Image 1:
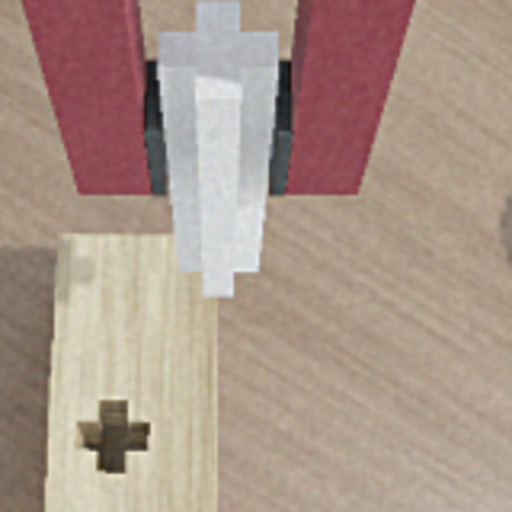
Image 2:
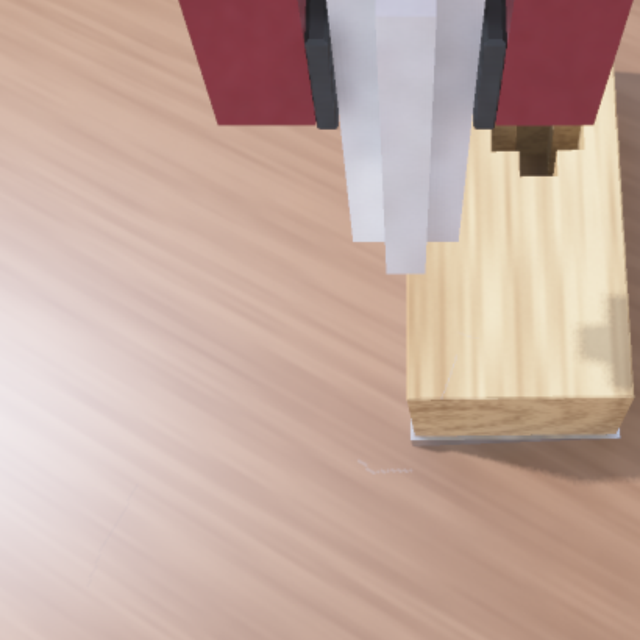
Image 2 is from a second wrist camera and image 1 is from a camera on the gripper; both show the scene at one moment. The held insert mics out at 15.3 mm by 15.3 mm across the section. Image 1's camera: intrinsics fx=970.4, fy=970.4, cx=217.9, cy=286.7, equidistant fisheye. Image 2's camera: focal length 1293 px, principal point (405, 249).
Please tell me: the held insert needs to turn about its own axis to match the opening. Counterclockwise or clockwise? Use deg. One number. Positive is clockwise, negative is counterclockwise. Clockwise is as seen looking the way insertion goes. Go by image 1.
0

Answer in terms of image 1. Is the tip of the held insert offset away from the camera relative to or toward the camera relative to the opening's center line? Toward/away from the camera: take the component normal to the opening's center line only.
away

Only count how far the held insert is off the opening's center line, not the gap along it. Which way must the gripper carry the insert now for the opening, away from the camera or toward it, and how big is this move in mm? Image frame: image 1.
Toward the camera, 28.2 mm.

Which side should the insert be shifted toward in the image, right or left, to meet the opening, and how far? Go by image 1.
Left, 22.5 mm

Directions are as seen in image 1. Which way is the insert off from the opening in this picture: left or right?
right
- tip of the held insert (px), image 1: (218, 258)
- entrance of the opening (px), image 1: (112, 435)
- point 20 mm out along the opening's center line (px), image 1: (106, 415)
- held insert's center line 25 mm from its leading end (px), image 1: (218, 204)
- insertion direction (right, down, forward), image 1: [-0.05, 0.34, 0.94]
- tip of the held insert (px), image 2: (405, 224)
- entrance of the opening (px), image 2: (537, 133)
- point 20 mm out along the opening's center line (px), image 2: (542, 81)
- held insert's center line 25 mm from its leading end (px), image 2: (405, 153)
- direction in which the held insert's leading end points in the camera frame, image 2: [0.00, 0.34, 0.94]
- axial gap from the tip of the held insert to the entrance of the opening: 32.3 mm
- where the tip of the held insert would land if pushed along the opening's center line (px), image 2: (415, 292)
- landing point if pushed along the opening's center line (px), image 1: (211, 311)

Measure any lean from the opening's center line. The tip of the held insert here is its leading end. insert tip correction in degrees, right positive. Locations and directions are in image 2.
3
